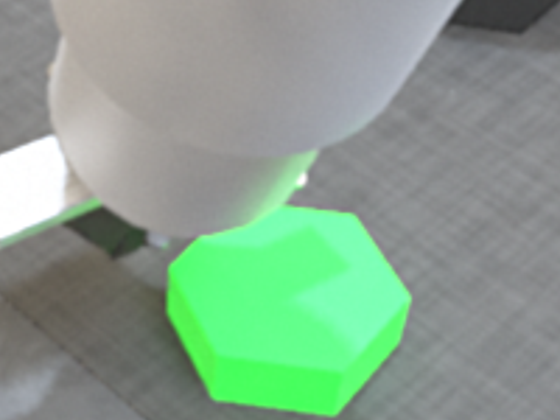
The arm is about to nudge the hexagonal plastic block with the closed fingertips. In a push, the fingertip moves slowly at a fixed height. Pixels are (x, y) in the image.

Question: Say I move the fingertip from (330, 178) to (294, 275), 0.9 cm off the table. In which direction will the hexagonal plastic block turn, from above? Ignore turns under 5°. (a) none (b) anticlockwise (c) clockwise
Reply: a
